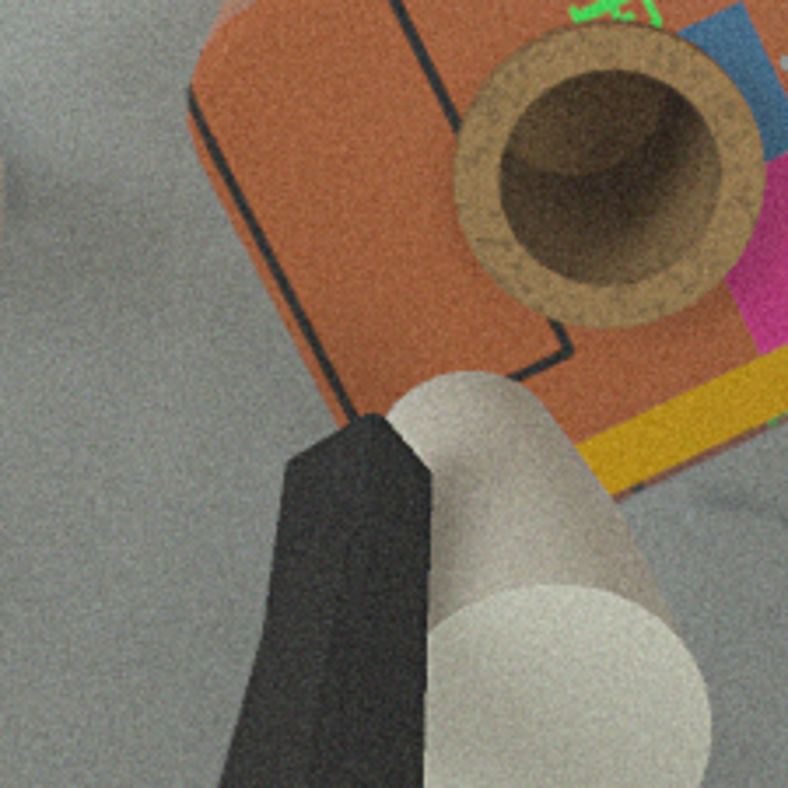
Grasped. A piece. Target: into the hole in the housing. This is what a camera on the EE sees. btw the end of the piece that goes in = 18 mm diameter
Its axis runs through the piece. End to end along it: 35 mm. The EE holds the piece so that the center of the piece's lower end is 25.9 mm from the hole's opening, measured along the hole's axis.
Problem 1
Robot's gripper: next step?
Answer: Swing the piece's back end 4 deg to the left and 3 deg toward the viewer, pivoting on its tip. Move the piece 15.5 mm to the right and 10.7 mm toward the viewer. Then slide it straight in.
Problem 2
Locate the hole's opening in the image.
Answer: (610, 178)
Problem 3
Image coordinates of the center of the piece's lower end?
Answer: (466, 461)
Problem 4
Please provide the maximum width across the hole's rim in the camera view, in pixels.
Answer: 224 px
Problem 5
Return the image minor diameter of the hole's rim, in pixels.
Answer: 215 px
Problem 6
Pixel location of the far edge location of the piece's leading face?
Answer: (485, 547)
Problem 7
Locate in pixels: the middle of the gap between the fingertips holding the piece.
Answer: (478, 606)
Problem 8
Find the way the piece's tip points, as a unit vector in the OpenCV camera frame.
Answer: [-0.14, -0.18, 0.97]
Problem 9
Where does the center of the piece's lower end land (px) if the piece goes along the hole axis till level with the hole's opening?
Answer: (456, 336)
